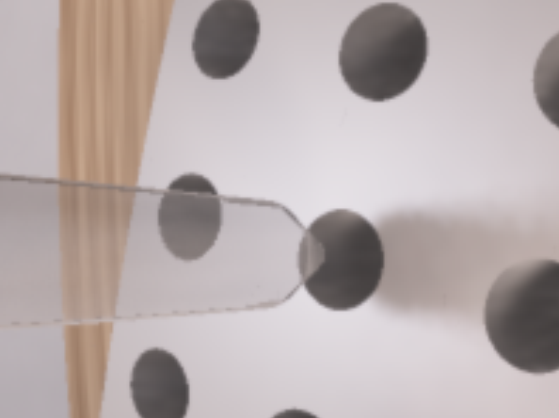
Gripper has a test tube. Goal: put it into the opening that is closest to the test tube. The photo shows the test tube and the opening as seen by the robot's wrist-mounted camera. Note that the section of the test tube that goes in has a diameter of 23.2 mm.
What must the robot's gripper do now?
Move the test tube 1 mm down in the image and 1 mm toward the camera. Then guide it straight in.
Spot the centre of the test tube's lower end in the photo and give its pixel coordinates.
(314,254)
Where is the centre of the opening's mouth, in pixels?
(339,259)
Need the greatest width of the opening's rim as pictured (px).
102 px
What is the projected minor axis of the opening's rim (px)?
85 px
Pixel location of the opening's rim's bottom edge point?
(338,310)
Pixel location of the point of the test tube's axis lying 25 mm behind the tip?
(250,254)
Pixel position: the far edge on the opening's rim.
(297,259)
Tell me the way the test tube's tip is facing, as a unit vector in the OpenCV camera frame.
[0.53, 0.02, 0.85]
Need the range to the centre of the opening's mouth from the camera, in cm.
19.3 cm
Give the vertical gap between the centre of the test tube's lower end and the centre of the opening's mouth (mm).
9 mm
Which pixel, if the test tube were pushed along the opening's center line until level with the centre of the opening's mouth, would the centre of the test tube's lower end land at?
(335,255)
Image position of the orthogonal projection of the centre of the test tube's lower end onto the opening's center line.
(318,259)
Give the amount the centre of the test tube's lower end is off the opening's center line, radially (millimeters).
2 mm
